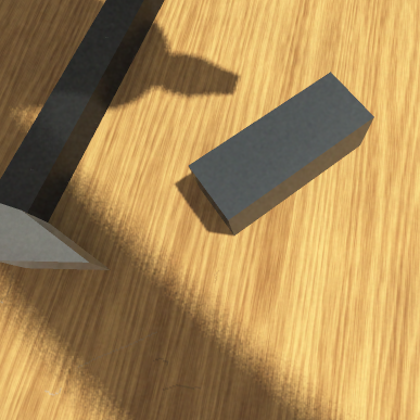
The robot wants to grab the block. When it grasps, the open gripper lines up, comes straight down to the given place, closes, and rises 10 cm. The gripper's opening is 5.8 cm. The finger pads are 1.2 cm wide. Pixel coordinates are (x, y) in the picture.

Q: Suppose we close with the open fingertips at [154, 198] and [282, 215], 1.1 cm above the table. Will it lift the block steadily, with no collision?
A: No.
